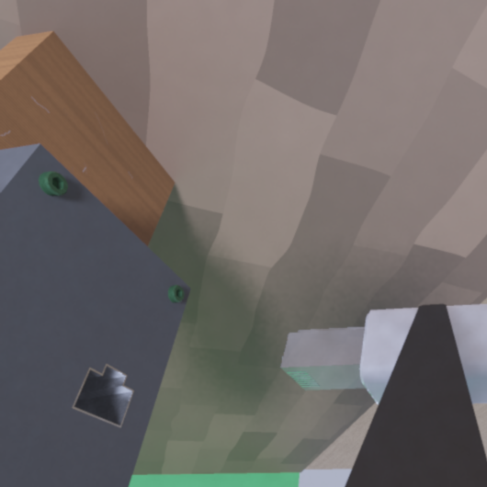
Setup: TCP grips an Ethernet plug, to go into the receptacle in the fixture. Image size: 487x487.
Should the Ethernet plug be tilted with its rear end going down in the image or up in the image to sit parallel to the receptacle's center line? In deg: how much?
6 deg up
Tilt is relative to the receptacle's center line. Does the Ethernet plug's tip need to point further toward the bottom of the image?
Yes
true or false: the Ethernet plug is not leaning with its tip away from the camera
false
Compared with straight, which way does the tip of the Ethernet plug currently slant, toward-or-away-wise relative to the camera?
Away from the camera
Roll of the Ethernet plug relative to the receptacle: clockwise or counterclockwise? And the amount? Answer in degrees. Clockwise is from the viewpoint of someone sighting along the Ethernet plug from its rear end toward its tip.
1 deg counterclockwise
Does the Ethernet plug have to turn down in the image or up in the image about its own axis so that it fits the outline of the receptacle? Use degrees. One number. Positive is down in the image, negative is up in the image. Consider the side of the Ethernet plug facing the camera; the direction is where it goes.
-1
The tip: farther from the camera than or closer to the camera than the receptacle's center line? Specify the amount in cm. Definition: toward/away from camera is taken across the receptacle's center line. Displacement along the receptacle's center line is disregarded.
0.59 cm closer
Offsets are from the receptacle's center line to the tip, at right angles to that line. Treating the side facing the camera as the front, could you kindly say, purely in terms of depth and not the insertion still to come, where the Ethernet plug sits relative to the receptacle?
In front of it
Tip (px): (296, 362)
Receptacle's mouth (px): (105, 398)
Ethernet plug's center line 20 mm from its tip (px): (399, 358)
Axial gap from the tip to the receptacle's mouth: 4.16 cm
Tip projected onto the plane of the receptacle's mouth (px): (79, 397)
